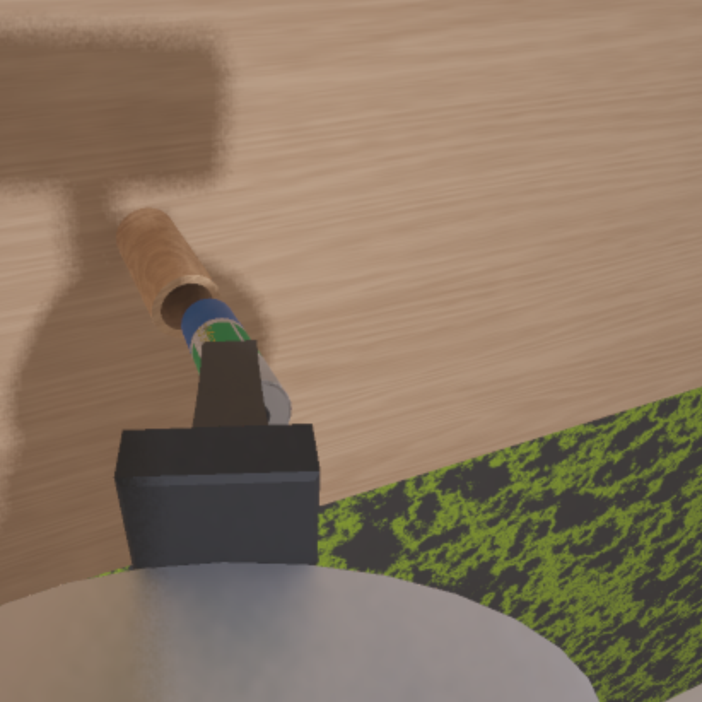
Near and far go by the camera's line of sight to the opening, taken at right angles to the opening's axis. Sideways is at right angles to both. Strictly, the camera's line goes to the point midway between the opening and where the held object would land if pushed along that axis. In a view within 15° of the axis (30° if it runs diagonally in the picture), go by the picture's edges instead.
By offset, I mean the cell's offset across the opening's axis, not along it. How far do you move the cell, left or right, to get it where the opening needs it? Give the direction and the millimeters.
2 mm left

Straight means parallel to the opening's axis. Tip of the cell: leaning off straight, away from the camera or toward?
Away

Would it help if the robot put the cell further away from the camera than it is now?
No

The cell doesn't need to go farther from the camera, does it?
No, it doesn't.
